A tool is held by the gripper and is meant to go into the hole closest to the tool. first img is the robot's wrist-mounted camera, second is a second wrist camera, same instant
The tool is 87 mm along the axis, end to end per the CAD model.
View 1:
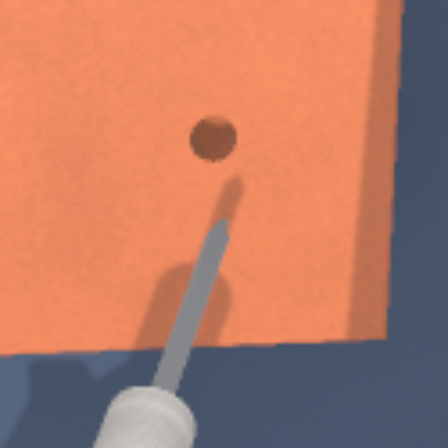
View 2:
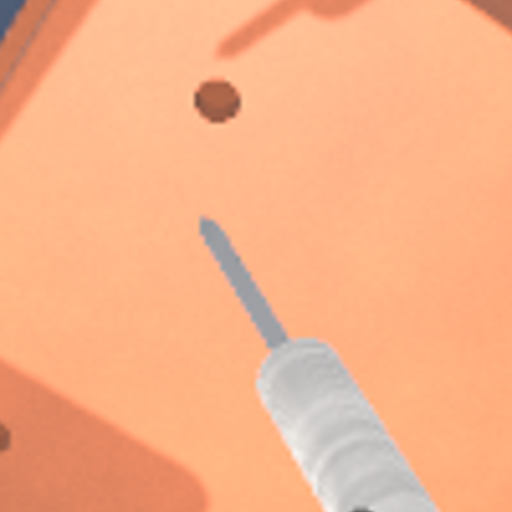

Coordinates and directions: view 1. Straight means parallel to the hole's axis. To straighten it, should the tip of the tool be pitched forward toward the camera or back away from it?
The tip should be pitched back away from the camera.

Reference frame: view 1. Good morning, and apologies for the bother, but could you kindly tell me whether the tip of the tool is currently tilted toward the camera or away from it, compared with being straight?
Toward

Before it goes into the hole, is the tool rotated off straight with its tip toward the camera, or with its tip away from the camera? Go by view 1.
It's rotated with its tip toward the camera.

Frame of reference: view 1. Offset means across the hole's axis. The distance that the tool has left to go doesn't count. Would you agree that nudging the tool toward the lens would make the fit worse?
Yes

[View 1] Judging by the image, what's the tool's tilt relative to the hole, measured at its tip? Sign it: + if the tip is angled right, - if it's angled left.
15°

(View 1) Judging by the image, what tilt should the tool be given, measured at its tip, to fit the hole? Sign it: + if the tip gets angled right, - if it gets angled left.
-15°
